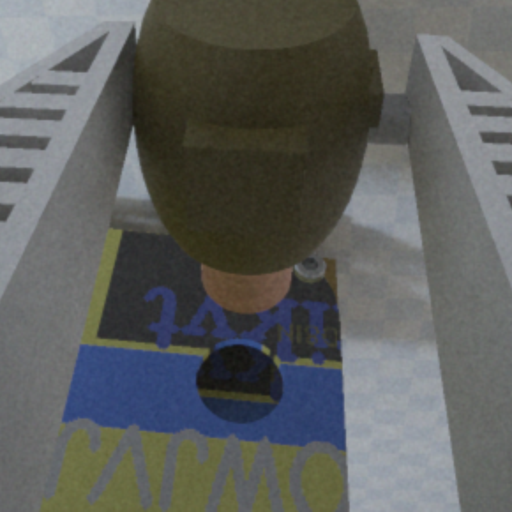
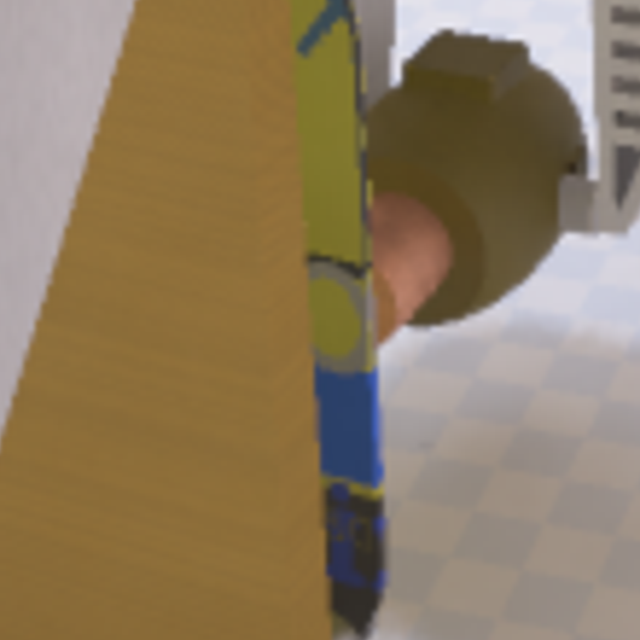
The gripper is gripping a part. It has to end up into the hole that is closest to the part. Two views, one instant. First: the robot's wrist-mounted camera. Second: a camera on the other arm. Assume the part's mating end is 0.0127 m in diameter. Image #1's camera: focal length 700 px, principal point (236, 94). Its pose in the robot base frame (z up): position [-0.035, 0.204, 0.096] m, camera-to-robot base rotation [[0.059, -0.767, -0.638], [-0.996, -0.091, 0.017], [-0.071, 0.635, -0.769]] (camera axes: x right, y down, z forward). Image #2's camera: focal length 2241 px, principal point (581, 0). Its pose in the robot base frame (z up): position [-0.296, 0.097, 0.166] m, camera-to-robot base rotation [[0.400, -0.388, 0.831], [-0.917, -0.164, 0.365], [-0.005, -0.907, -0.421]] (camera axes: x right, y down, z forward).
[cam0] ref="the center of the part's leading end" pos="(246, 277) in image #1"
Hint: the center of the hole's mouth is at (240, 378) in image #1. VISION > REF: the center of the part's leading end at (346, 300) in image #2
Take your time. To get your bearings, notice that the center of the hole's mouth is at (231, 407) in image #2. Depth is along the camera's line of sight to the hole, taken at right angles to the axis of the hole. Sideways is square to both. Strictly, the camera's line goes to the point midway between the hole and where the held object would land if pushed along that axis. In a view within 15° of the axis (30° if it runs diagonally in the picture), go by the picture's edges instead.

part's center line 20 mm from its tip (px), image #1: (249, 175)
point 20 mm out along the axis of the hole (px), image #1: (248, 308)
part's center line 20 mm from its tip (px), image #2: (423, 219)
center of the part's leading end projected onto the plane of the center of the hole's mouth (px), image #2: (225, 423)
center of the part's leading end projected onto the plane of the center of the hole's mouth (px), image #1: (236, 366)
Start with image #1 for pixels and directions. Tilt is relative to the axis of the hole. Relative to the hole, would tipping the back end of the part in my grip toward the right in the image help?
Yes
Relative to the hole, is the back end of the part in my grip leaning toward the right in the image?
No
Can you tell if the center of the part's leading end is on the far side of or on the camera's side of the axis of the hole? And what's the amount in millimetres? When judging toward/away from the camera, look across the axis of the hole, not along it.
2.1 mm to the far side
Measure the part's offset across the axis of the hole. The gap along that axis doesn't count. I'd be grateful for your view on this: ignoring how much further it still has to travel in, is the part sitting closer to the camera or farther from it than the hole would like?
farther
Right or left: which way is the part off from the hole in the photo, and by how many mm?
Left, 0.9 mm
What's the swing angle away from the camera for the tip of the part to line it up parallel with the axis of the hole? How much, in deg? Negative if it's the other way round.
+3
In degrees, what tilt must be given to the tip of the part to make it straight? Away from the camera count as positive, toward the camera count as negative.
+3°
